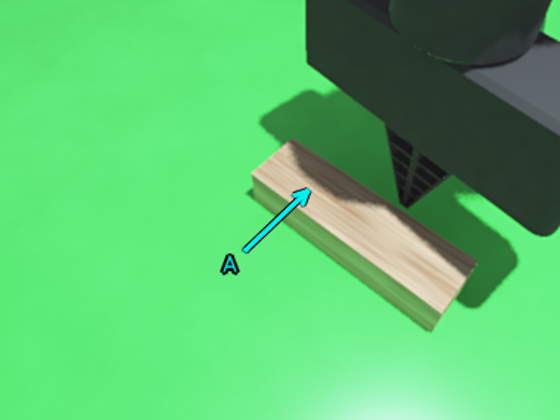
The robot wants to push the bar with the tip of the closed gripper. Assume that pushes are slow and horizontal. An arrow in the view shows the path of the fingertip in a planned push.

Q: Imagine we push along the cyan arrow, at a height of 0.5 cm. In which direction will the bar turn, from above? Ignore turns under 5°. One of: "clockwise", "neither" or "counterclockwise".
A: clockwise
